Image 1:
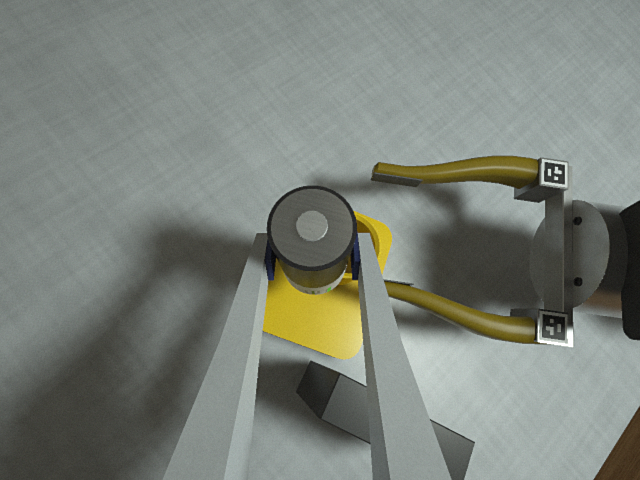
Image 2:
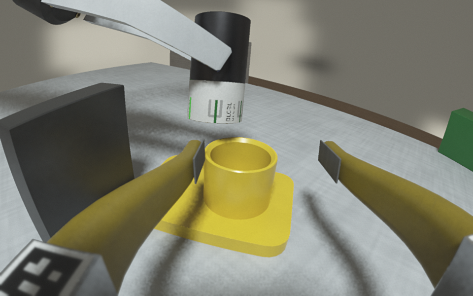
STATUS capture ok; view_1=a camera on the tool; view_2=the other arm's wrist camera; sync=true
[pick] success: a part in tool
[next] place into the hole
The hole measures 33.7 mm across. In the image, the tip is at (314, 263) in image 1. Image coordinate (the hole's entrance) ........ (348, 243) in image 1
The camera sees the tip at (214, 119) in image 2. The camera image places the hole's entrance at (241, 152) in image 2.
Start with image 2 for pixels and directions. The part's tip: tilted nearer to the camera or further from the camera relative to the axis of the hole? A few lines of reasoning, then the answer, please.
If it were straight, the part would be seen about 70° from end-on
It's seen about 81° from end-on
Its rear end leans 81 - 70 = 11° further from the camera, so its tip points nearer to the camera
Answer: Nearer
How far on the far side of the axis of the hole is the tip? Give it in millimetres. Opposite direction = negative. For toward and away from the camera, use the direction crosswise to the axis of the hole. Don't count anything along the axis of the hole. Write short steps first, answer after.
Image 2: tip at (214, 119), hole at (241, 152)
Image 1: tip at (314, 263), hole at (348, 243)
Let g be the gap along the axis, d the offset away from image 2's camera, and s the offset to the right in image 2
s ≈ -16.5 mm
In image 2 it looks 18.2 mm out along the axis: 0.89 g + 0.46 d + 0.03 s = 18.2
In image 1 it looks -20.4 mm out along the axis: 0.36 g - 0.64 d + 0.68 s = -20.4
Solving: g = 10.5 mm, d = 20.3 mm
Answer: 20.3
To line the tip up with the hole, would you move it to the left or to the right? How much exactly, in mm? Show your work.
Tip at (214, 119), hole at (241, 152)
Gap along the axis ≈ 10.5 mm
Pushed straight in, it lands at (213, 135)
Its miss has a component of 28.4 px to the left
Scale that way ≈ 1.72 px/mm
Offset = 28.4 / 1.72 = 16.5 mm
Answer: 16.5 mm right
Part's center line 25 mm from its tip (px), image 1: (313, 251)
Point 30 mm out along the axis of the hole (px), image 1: (365, 229)
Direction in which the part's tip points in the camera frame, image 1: [0.00, 0.28, 0.96]
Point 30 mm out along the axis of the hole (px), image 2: (246, 98)
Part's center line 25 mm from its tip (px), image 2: (217, 77)
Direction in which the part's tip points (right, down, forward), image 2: [-0.09, 0.96, 0.26]
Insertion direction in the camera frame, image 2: [-0.07, 0.89, 0.45]
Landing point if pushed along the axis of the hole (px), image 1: (310, 266)
